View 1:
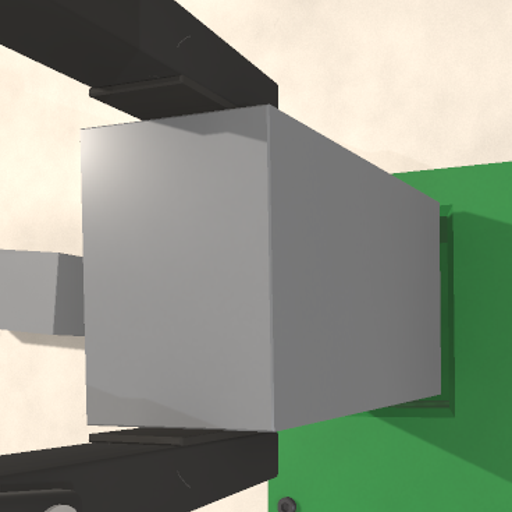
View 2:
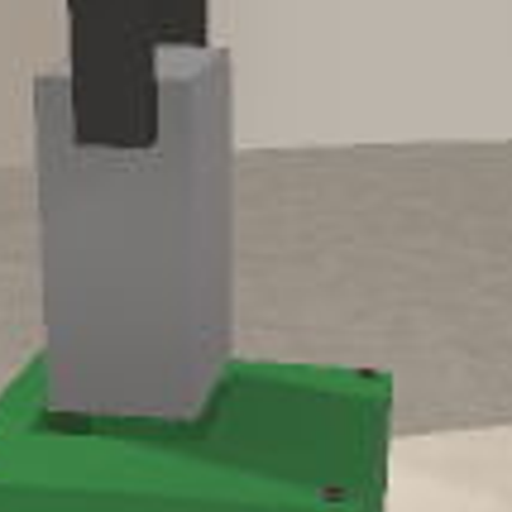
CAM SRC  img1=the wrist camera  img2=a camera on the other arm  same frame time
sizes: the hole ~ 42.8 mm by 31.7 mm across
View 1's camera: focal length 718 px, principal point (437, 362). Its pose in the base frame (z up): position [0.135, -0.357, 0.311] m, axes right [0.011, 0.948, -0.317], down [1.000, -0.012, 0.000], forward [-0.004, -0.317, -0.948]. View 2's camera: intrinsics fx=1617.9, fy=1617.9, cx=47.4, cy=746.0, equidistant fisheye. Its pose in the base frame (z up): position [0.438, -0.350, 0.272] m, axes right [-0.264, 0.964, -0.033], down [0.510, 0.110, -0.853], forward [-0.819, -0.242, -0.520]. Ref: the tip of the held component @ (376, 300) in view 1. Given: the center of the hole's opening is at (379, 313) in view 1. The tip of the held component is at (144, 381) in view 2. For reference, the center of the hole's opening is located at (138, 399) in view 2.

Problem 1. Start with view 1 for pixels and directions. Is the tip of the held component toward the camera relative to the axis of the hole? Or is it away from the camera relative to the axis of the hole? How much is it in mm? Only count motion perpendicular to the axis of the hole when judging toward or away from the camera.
0 mm

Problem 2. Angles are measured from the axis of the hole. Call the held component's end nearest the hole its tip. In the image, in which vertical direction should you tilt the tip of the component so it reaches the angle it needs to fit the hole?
Down

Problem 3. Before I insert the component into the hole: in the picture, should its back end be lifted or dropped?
Lifted
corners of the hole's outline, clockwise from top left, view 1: (315, 224), (444, 214), (446, 408), (317, 407)
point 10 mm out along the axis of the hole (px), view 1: (360, 310)
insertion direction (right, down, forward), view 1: [0.32, 0.00, 0.95]
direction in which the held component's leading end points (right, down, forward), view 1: [0.32, -0.03, 0.95]
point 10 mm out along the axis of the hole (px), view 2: (137, 354)
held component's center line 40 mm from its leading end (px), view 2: (140, 197)
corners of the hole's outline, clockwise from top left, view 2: (89, 364), (229, 373), (193, 439), (37, 429)
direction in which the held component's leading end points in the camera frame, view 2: [0.04, 0.84, 0.54]
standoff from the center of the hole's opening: 3 mm
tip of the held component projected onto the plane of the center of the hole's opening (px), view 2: (144, 395)
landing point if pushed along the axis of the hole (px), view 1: (382, 301)
